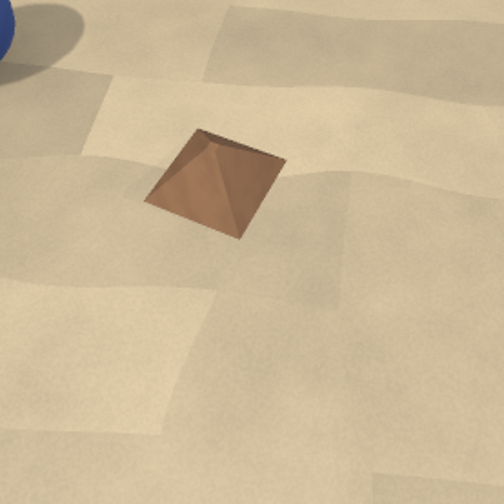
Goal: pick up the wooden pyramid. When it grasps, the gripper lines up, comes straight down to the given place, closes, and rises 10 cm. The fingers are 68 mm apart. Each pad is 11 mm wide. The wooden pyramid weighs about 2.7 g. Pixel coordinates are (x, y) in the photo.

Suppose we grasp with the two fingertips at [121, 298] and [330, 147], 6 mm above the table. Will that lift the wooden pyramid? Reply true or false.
false
